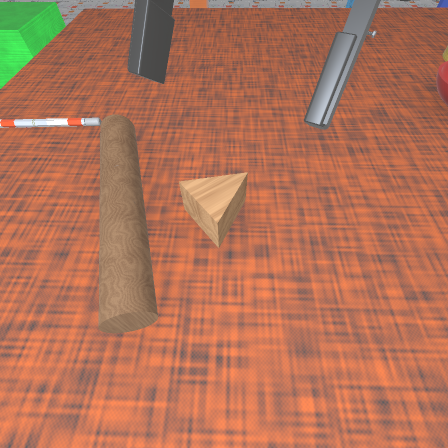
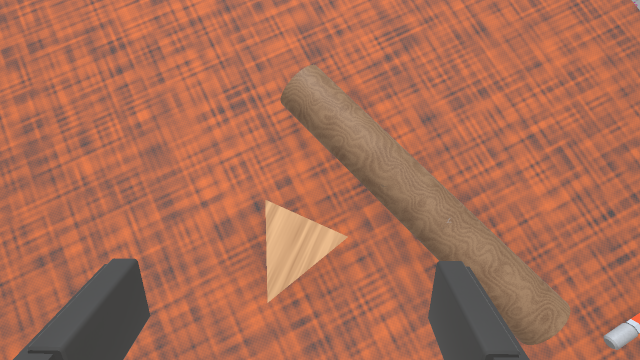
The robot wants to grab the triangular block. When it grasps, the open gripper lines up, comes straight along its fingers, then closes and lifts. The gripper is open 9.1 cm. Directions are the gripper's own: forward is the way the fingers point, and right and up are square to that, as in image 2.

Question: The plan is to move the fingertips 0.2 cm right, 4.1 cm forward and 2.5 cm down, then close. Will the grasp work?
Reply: No
